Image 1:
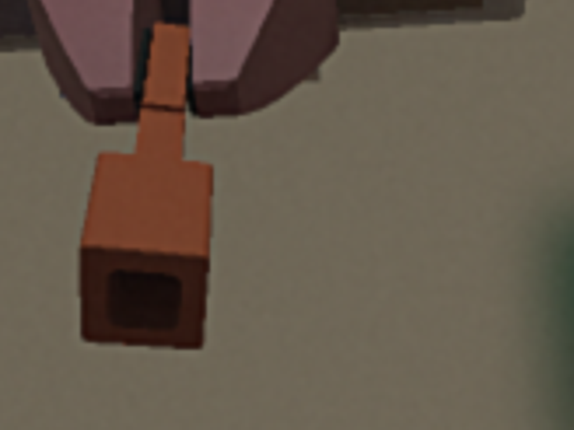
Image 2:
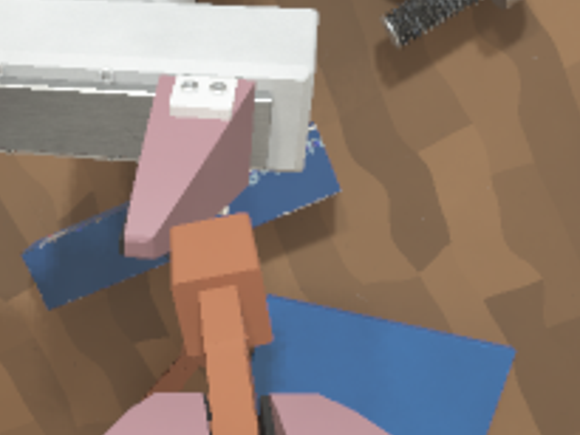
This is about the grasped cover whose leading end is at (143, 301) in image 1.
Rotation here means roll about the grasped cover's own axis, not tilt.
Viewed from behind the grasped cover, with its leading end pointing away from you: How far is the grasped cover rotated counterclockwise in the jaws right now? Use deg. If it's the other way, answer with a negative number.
12.4
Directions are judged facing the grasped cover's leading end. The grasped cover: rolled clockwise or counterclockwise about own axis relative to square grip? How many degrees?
12.4 degrees clockwise
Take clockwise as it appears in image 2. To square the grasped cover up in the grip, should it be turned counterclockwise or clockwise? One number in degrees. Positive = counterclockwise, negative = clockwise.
-12.4
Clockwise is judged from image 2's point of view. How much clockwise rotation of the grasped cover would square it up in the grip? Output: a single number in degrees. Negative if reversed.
12.4
